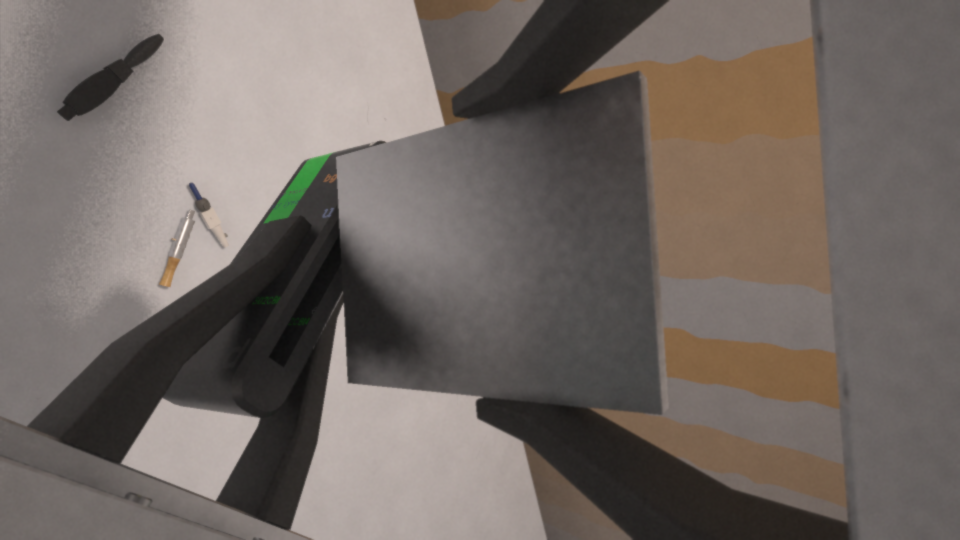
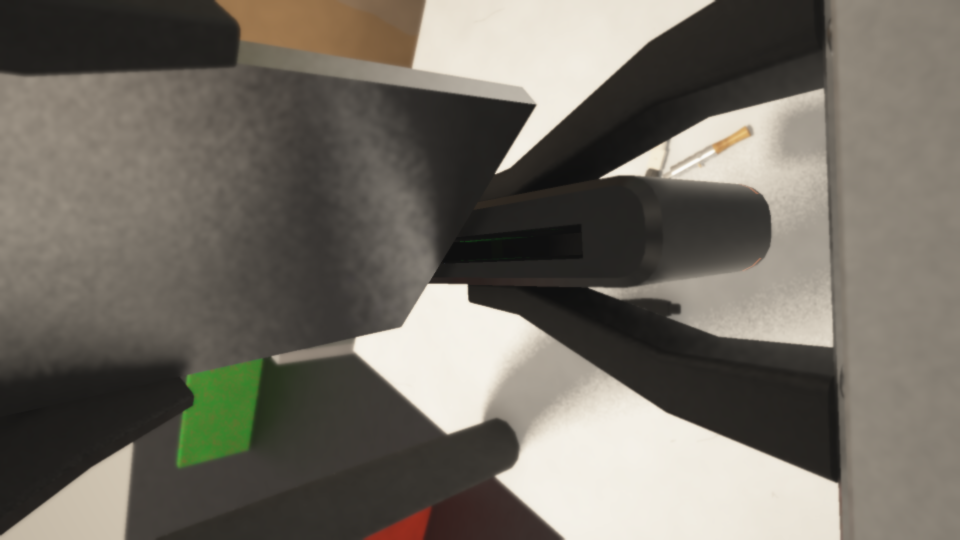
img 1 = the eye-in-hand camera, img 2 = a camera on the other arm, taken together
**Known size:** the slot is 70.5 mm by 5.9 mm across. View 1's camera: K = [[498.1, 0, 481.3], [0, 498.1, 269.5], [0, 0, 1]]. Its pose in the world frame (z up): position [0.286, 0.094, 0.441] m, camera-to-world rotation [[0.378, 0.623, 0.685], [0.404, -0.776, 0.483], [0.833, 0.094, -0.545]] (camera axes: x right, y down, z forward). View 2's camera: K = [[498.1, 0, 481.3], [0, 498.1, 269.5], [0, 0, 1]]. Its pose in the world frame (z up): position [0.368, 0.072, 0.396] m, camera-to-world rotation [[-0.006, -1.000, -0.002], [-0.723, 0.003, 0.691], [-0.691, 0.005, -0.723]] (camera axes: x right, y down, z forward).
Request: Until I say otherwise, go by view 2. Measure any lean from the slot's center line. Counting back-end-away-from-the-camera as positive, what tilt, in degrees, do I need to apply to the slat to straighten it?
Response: 2.3 degrees
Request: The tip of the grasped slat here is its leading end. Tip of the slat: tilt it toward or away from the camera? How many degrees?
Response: Toward, 2.3°
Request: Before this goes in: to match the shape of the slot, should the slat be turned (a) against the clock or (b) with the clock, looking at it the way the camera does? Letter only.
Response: b
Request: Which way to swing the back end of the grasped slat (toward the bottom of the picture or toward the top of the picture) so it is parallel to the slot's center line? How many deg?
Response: up, 2.9 degrees
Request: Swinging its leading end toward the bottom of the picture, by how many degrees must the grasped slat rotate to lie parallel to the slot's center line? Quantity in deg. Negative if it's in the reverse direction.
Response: +2.9
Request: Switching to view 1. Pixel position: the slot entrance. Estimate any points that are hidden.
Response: (333, 260)
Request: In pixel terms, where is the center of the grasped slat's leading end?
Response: (347, 269)
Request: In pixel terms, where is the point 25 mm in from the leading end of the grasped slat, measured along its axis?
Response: (407, 264)
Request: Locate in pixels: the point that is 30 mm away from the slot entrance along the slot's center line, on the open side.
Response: (410, 253)
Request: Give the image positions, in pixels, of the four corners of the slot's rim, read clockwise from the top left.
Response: (373, 175), (383, 188), (283, 367), (268, 357)
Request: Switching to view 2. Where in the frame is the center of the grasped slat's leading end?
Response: (451, 230)
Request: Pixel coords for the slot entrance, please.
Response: (460, 249)
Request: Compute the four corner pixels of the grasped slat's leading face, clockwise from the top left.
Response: (523, 86), (538, 104), (402, 327), (394, 311)
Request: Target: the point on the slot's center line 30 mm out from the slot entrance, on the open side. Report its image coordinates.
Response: (330, 256)
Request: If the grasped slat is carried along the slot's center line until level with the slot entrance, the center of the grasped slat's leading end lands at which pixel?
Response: (459, 230)
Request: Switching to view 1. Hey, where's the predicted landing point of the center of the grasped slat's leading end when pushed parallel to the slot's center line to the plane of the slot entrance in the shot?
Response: (342, 269)
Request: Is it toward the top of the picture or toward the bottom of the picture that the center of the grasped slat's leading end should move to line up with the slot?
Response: up
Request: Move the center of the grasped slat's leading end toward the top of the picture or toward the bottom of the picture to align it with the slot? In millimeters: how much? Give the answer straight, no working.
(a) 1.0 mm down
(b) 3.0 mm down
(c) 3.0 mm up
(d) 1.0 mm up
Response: c
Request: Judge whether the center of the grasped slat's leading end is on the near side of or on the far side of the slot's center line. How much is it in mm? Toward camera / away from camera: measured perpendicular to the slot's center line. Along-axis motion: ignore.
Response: far side, 3.2 mm
